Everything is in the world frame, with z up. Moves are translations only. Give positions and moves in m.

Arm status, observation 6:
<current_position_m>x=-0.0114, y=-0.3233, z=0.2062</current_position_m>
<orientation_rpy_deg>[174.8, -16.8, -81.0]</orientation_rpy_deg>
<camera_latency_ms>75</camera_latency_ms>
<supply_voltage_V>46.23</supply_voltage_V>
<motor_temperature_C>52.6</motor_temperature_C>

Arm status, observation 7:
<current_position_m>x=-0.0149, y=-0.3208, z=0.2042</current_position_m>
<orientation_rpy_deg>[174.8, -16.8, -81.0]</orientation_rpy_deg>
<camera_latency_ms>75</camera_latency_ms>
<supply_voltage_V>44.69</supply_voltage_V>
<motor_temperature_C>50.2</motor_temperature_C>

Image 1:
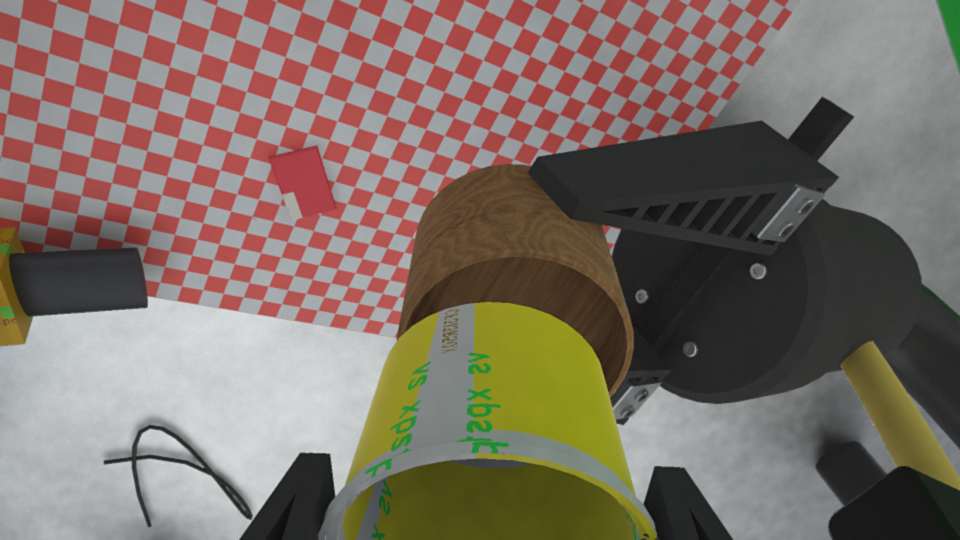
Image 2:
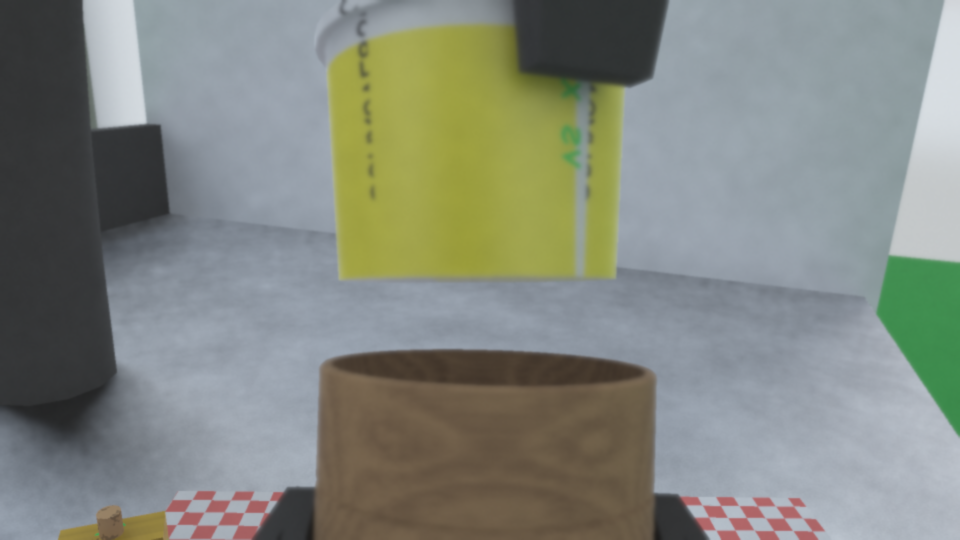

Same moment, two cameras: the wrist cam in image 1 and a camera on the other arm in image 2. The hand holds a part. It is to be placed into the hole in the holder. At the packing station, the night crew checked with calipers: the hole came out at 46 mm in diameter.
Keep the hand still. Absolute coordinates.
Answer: x=-0.0149, y=-0.3208, z=0.2042
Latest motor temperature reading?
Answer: 50.2 C
